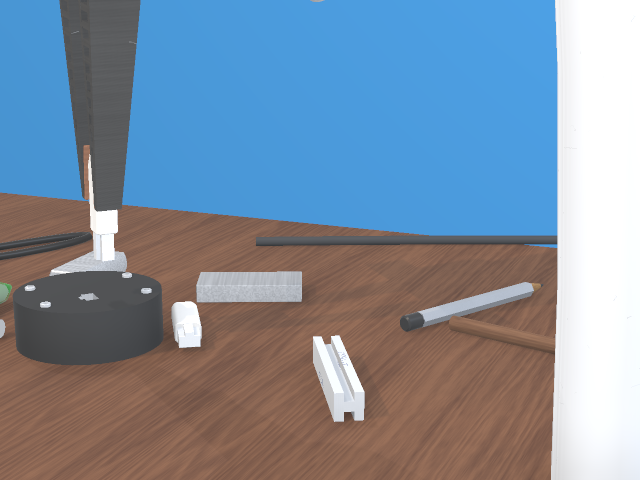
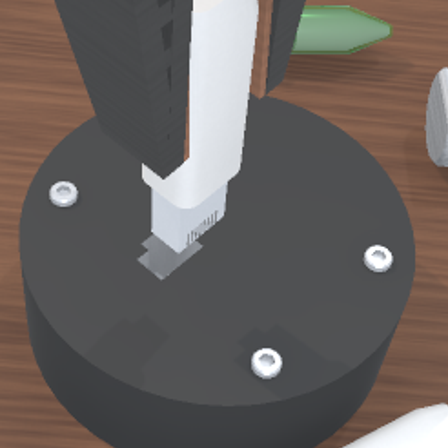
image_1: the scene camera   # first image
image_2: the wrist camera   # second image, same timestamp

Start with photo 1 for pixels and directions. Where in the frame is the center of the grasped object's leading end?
(105, 258)
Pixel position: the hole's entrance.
(89, 296)
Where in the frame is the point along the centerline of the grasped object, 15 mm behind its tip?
(104, 231)
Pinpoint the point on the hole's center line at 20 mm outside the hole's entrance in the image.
(87, 261)
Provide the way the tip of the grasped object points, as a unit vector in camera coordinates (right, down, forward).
[-0.01, 0.96, 0.28]
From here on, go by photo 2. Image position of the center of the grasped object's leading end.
(187, 224)
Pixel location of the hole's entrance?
(170, 252)
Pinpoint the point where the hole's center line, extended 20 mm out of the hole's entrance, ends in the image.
(175, 189)
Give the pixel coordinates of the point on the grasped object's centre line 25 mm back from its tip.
(193, 132)
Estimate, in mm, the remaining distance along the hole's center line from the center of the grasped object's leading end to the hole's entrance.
21.9 mm
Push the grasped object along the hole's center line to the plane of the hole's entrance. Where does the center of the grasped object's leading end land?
(181, 293)
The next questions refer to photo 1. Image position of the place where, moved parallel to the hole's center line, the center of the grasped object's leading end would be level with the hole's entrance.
(107, 297)
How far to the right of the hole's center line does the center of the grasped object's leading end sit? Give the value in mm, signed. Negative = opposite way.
9.3
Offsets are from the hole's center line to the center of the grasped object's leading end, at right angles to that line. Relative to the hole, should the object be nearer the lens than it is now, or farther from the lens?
Farther
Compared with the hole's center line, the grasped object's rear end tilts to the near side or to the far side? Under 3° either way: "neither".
neither
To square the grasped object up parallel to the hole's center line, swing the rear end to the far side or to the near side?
far side
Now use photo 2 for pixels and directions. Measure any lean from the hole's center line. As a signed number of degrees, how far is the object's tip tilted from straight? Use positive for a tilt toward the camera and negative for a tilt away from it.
-2°
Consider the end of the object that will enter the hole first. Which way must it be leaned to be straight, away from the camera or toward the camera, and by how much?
Toward the camera, 2°
